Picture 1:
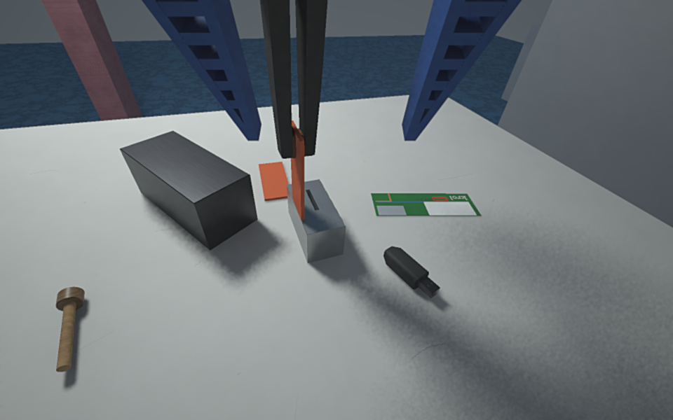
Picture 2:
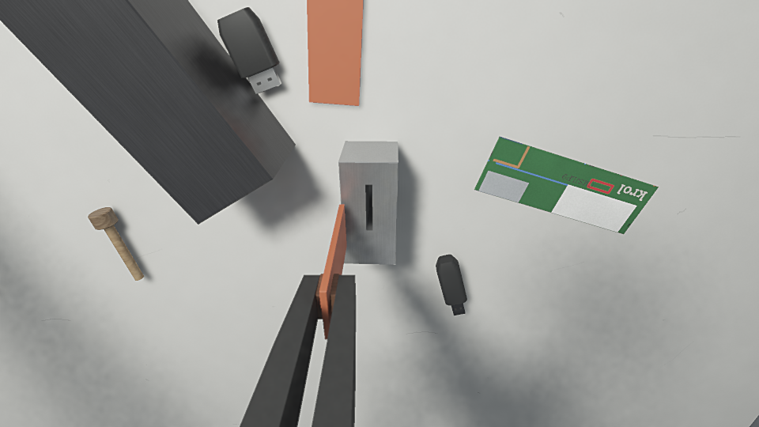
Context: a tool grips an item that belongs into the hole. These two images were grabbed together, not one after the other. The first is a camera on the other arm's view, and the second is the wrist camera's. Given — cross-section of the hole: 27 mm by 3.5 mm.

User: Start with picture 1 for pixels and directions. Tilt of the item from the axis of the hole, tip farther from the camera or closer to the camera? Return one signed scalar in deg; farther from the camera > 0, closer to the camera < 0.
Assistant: 2
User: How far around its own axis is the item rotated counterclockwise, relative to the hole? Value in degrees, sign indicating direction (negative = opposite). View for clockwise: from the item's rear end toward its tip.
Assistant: 0
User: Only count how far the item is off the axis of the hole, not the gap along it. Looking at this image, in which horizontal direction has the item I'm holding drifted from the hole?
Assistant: To the left.
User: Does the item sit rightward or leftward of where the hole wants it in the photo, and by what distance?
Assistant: Leftward, 10.8 mm
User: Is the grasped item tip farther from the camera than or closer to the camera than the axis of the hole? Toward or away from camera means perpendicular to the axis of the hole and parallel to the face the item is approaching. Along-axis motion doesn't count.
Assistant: closer
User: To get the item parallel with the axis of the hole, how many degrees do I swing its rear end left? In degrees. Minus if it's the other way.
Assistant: 1
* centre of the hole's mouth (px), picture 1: (312, 199)
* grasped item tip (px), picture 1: (298, 208)
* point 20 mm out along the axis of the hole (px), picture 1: (312, 178)
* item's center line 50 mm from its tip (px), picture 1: (296, 149)
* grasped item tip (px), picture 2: (343, 225)
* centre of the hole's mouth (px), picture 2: (369, 208)
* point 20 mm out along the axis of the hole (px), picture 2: (366, 228)
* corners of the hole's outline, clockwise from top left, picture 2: (365, 184), (372, 184), (372, 230), (366, 230)
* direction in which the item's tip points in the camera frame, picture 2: [0.03, -0.53, 0.85]
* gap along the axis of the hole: 2.1 mm
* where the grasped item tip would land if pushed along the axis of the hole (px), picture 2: (343, 223)
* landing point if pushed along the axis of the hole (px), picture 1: (298, 210)
